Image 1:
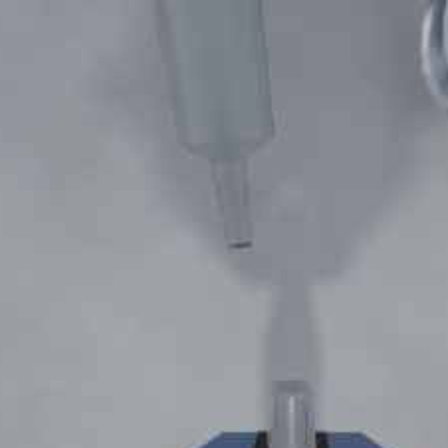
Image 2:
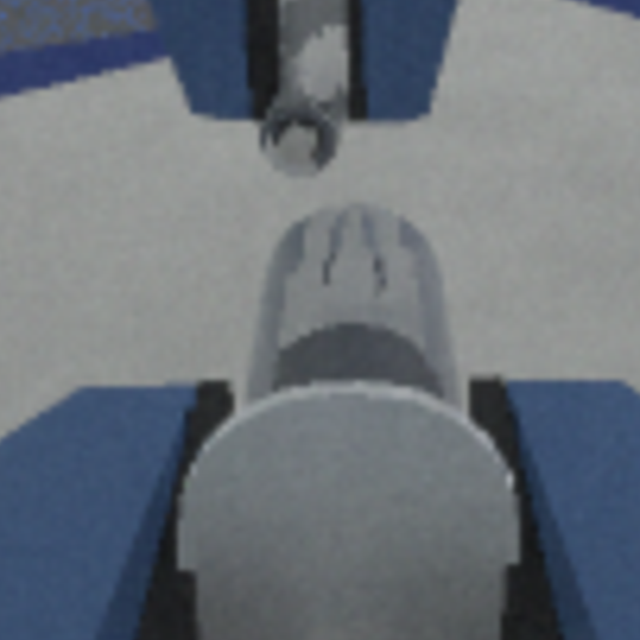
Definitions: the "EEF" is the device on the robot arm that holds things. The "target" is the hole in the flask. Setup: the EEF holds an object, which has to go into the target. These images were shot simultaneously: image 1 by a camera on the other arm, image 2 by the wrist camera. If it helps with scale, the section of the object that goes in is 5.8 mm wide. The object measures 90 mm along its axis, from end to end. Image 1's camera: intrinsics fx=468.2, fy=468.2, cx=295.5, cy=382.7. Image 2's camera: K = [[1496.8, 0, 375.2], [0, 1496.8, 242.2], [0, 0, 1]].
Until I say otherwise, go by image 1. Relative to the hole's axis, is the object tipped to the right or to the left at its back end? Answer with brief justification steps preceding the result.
Tip at [240, 245]
30 mm back along its center line: [212, 43]
If it were straight, that would be at [231, 44]
The difference has a component of 18.0 px to the left
At about 6.59 px/mm, that's 18.0 / 6.59 = 2.7 mm
Its back end leans asin(2.7 / 30) = 5° that way, so its tip points to the right
Final answer: Left
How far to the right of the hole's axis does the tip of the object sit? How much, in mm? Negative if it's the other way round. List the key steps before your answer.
Tip at [240, 245], hole at [291, 386]
Gap along the axis ≈ 27.8 mm
Pushed straight in, it lands at [247, 385]
Its miss has a component of 44.4 px to the left
Scale that way ≈ 4.89 px/mm
Offset = 44.4 / 4.89 = 9.1 mm
Final answer: -9.1
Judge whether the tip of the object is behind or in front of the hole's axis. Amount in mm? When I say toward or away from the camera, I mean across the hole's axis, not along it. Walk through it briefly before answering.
Image 1: tip at [240, 245], hole at [291, 386]
Image 2: tip at [353, 230], hole at [298, 141]
Let g be the gap along the axis, d the offset away from image 1's camera, and s the offset to the right in image 1
s ≈ -9.1 mm
In image 1 it looks 25.5 mm out along the axis: 0.91 g + 0.42 d + 0.02 s = 25.5
In image 2 it looks 6.2 mm out along the axis: 0.33 g + 0.85 d + 0.42 s = 6.2
Solving: g = 27.8 mm, d = 1.0 mm
Final answer: Behind, 1.0 mm
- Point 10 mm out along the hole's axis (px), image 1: [291, 340]
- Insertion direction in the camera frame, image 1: [0.00, 0.91, 0.41]
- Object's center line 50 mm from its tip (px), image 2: [352, 456]
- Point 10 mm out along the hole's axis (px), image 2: [287, 168]
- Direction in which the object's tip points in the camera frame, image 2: [-0.01, -0.32, 0.95]
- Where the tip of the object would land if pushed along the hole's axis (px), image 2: [374, 146]
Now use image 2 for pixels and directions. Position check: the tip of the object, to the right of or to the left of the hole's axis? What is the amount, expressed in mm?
Right, 8.8 mm
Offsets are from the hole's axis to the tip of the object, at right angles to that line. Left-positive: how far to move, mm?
8.8 mm
